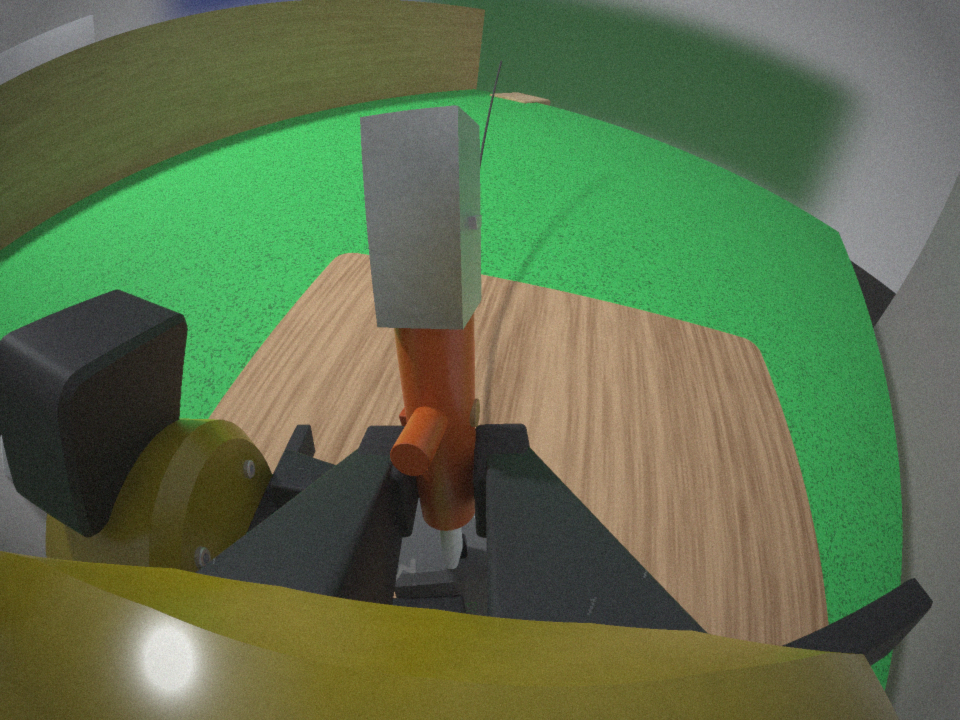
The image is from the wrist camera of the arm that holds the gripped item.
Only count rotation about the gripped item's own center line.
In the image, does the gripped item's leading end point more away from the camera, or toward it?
Away
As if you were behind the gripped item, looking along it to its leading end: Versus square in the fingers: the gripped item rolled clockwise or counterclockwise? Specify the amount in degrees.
9° clockwise
